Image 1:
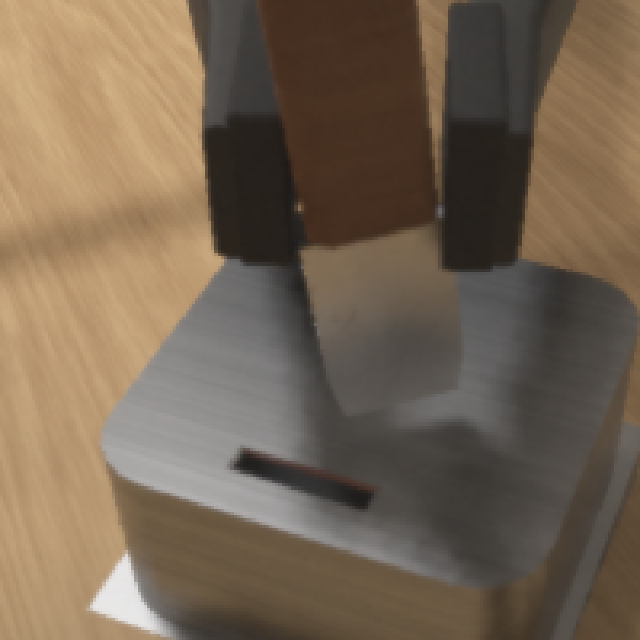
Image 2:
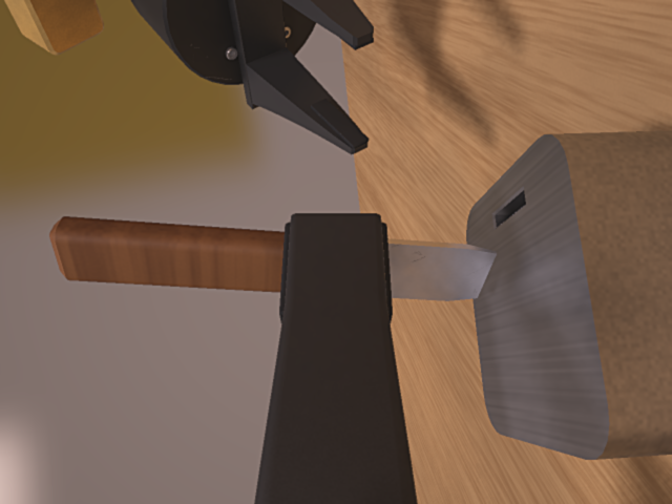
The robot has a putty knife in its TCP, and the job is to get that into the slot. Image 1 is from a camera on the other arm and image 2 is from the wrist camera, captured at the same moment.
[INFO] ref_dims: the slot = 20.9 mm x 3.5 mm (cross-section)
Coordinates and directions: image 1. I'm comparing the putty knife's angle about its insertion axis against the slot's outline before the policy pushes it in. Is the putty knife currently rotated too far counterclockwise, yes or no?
Yes.
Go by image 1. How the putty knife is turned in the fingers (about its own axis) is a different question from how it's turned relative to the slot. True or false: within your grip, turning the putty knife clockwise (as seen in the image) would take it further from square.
False
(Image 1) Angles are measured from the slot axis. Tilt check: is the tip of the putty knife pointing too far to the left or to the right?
right
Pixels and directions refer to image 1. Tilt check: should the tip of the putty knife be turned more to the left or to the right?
left
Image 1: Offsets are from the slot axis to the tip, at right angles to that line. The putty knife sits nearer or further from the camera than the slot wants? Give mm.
Further, 10 mm.
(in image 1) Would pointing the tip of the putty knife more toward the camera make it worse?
No
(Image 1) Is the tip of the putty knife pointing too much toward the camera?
No
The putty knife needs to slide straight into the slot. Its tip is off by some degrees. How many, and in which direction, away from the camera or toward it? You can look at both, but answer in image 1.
3 degrees, away from the camera.
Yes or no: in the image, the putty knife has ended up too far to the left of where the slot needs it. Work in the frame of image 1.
No
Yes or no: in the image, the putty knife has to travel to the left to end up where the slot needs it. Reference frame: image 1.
Yes
